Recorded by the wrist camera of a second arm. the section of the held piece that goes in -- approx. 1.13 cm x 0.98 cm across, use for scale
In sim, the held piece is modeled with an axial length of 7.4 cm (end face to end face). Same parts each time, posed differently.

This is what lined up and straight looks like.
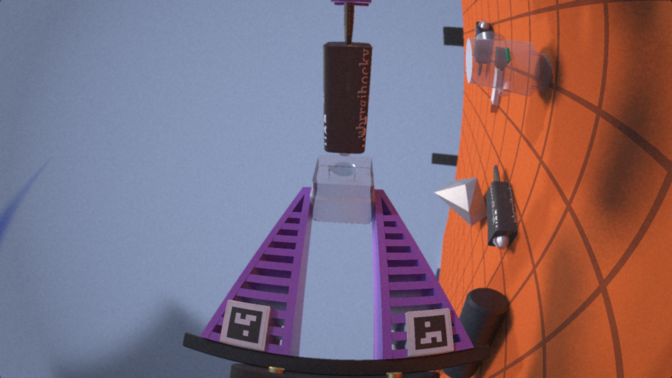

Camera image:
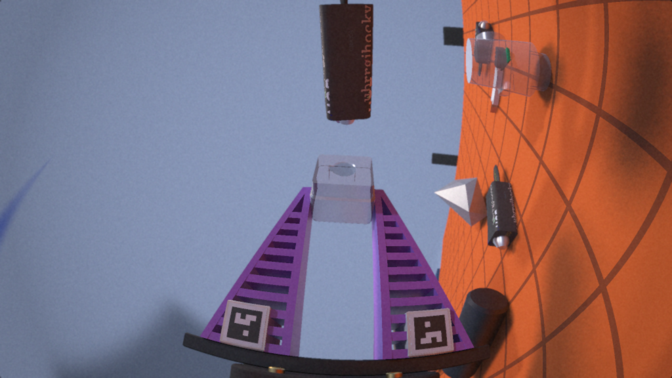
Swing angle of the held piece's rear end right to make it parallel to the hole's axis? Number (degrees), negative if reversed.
3
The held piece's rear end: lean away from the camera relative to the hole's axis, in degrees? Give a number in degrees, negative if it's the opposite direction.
-4
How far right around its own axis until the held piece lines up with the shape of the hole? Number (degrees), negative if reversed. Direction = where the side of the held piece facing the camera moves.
-9
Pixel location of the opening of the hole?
(344, 168)
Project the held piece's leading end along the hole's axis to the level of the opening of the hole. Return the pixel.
(344, 168)
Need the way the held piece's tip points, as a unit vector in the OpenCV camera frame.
[0.04, 0.72, 0.69]
